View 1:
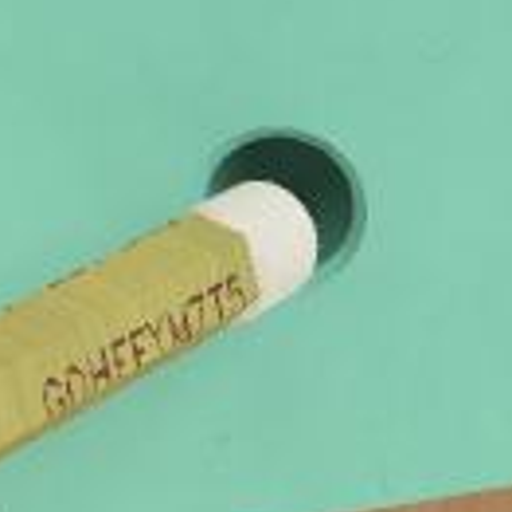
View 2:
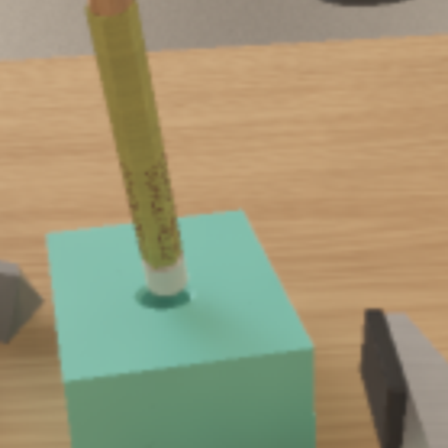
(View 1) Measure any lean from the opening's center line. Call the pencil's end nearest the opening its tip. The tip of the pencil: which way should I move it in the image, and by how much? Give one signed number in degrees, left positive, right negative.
21°

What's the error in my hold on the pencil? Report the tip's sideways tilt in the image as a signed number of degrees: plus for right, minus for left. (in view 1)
21°

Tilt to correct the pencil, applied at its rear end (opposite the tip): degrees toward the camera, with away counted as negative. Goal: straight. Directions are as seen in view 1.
6°

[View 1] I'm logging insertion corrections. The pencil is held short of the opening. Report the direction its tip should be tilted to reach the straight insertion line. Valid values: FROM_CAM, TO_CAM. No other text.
FROM_CAM

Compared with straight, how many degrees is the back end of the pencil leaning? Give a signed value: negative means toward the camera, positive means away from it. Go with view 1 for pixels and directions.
+6°

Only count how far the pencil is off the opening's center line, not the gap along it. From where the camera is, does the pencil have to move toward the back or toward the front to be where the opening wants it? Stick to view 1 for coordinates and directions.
front

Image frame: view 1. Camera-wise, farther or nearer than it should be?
Farther

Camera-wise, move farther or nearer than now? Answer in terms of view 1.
Nearer
